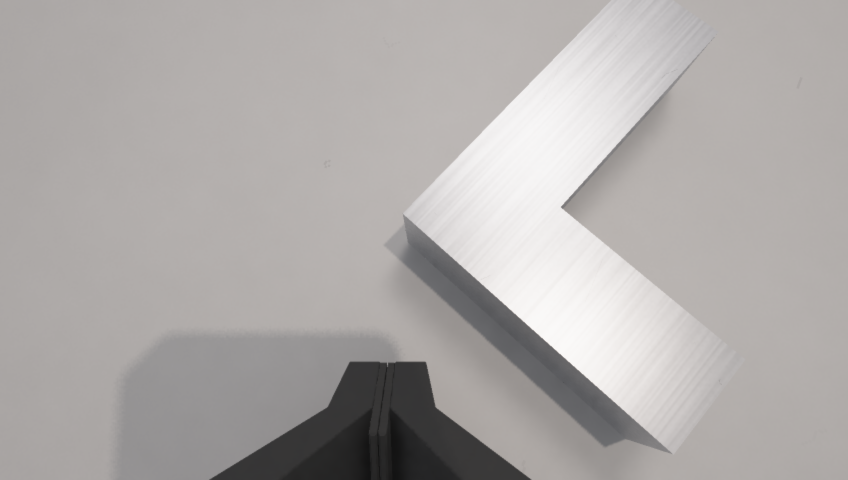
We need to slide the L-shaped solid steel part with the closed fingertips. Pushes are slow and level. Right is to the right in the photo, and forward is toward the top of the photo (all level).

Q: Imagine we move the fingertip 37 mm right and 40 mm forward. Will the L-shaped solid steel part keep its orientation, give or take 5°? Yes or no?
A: Yes

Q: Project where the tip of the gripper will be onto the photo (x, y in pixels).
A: (539, 233)

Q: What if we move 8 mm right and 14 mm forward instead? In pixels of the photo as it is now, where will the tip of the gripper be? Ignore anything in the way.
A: (421, 339)
